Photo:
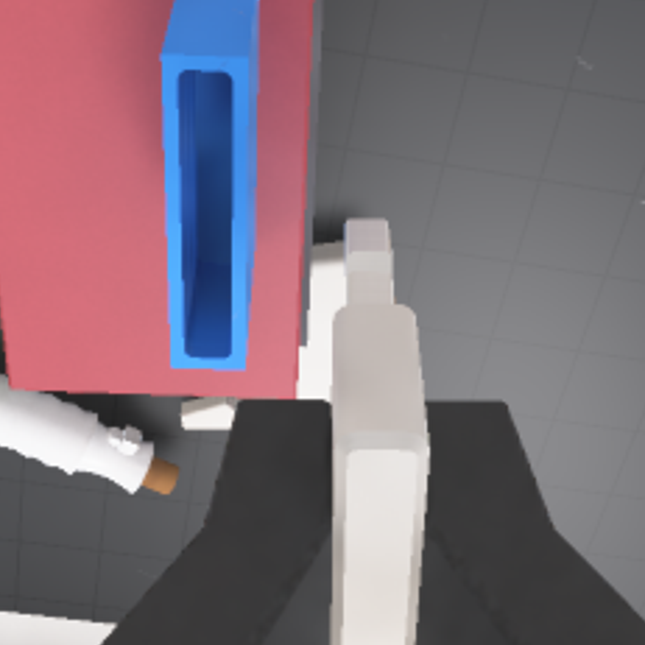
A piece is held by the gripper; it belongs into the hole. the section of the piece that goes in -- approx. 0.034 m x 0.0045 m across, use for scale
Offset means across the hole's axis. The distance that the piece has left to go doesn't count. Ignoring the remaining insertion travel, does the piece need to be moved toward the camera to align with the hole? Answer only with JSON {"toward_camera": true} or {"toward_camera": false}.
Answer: {"toward_camera": true}
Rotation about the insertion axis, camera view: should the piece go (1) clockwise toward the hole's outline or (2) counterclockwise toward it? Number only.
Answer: 1
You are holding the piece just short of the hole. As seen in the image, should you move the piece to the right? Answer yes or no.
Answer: No
